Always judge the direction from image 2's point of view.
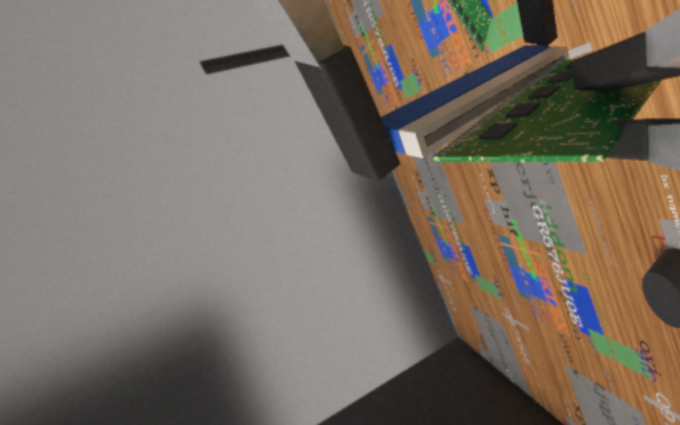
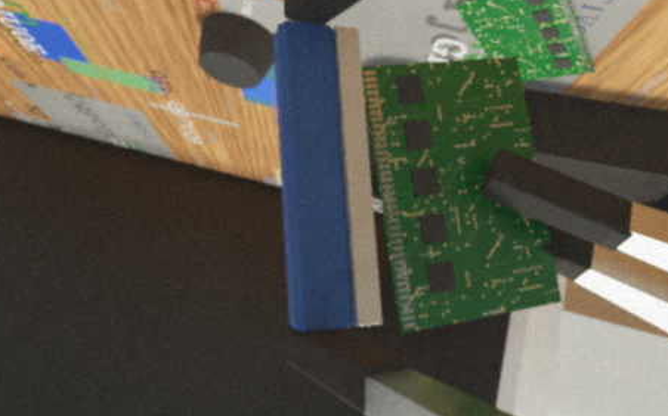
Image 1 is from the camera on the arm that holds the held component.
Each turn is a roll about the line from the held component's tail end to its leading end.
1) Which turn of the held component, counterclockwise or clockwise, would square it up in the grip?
counterclockwise
